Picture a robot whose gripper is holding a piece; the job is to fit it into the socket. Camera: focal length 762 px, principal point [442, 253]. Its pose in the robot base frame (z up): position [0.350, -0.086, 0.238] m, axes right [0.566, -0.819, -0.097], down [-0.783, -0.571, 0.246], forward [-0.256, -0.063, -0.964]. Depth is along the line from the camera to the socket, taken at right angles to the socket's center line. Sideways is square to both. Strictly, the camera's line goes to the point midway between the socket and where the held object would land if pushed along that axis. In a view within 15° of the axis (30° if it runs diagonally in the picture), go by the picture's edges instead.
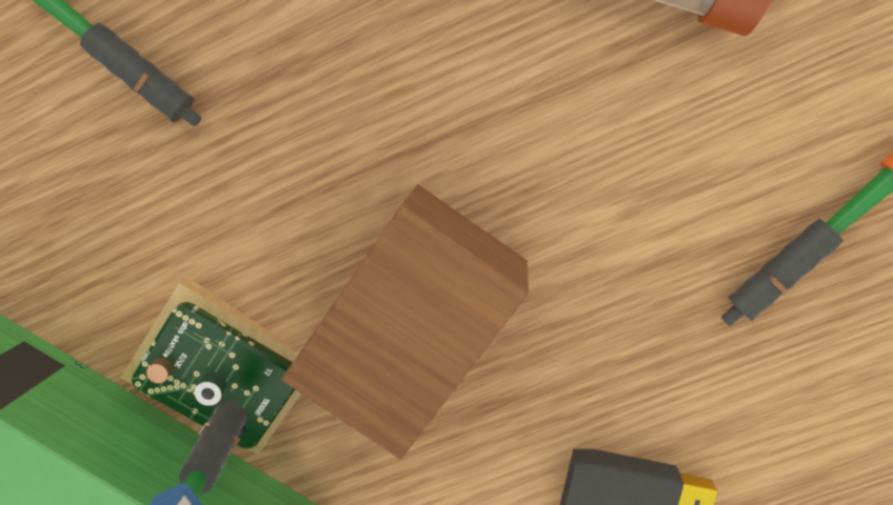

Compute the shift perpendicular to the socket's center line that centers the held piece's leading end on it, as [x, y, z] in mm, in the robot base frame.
[-0.7, 8.5, 1.1]

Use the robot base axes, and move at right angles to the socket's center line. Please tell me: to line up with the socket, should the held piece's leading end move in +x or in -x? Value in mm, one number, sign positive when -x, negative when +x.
1

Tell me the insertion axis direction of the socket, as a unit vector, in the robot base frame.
[0.00, 0.13, -0.99]

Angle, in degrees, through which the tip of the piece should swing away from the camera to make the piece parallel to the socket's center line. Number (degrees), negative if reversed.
-1

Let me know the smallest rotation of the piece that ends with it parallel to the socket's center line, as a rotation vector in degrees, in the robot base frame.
[1, -1, 0]

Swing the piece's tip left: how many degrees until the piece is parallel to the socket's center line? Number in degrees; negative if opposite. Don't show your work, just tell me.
1

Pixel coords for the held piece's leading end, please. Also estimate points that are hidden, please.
[234, 407]

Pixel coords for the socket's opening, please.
[207, 393]

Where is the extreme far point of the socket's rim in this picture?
[205, 399]

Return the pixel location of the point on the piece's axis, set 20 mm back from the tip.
[215, 443]

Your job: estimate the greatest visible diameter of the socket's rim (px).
14

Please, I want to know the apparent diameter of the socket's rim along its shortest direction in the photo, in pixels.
12

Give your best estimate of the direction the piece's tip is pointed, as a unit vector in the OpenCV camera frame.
[-0.01, -0.29, 0.96]

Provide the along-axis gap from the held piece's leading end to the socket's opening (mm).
0

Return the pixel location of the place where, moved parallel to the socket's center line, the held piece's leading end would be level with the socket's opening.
[234, 406]

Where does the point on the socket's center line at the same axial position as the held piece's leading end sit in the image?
[207, 394]
